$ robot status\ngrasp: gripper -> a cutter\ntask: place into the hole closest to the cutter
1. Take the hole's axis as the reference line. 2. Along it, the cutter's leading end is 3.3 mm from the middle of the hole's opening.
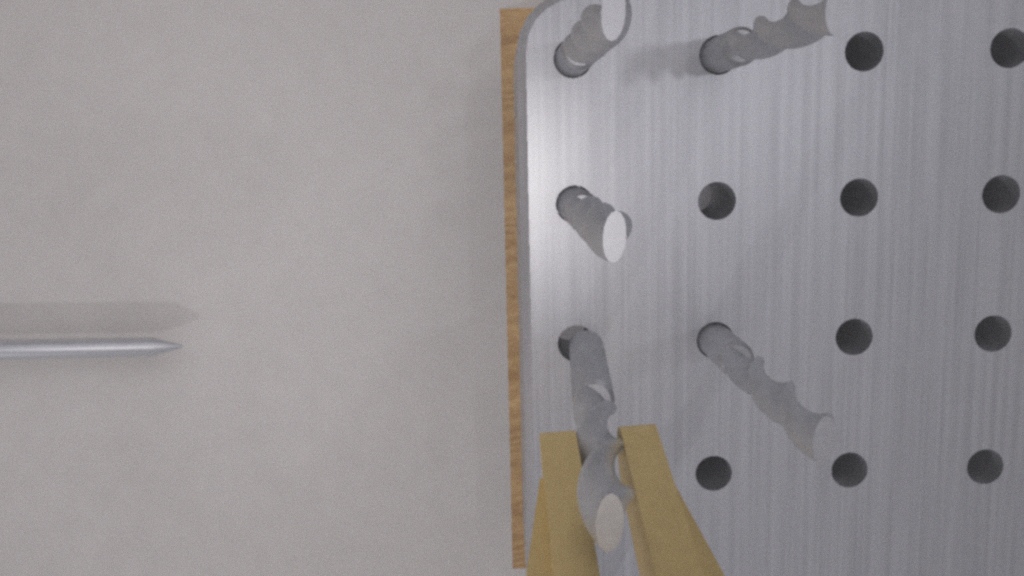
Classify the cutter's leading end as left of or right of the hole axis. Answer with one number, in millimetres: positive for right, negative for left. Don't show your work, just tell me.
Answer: +1.7
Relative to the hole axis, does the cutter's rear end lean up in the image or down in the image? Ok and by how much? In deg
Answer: Down, 0.5°
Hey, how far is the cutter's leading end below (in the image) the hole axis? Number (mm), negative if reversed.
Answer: -0.2
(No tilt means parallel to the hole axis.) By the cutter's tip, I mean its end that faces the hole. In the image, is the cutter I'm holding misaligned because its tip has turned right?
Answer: Yes
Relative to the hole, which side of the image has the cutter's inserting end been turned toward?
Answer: Right
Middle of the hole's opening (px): (576, 343)
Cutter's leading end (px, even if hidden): (586, 346)
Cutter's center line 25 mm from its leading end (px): (590, 380)
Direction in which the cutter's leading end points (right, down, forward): [0.06, -0.16, 0.99]
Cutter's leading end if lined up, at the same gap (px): (577, 347)
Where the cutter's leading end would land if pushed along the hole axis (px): (584, 342)
